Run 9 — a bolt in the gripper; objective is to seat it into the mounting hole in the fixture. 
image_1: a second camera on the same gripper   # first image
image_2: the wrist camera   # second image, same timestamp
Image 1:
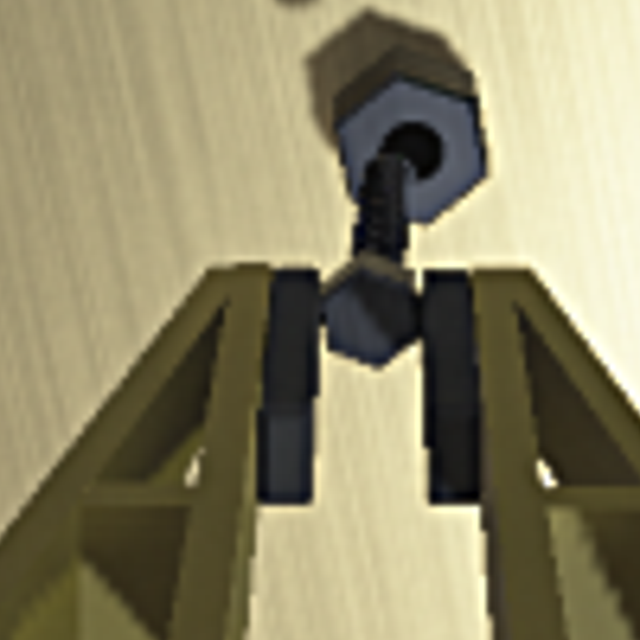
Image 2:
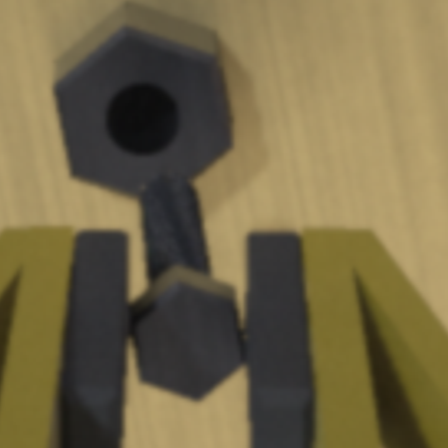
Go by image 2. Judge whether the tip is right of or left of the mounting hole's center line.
right

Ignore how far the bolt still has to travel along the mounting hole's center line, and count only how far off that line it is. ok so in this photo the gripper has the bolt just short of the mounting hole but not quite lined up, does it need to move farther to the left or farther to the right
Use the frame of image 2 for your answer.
farther to the left

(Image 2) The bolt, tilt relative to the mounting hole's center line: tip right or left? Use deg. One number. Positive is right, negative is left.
-3

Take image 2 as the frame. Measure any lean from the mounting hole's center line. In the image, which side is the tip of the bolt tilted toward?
Left

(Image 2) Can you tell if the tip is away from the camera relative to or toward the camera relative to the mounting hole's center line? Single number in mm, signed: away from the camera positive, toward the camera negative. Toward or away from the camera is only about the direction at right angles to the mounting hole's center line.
1

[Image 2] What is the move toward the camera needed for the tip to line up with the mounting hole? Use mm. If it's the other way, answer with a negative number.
1
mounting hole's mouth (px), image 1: [412, 152]
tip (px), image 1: [388, 177]
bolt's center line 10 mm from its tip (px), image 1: [379, 247]
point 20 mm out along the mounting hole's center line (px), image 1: [417, 289]
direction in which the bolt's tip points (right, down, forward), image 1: [0.04, -0.21, 0.98]
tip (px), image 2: [169, 200]
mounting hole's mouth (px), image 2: [142, 119]
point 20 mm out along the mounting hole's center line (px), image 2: [134, 248]
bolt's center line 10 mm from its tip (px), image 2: [178, 270]
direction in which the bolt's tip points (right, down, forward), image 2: [-0.06, -0.14, 0.99]
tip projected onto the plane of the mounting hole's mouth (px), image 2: [170, 149]
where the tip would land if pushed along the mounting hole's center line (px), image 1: [387, 126]

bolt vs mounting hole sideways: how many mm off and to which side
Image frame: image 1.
1 mm, left

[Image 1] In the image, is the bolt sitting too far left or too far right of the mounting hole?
Left
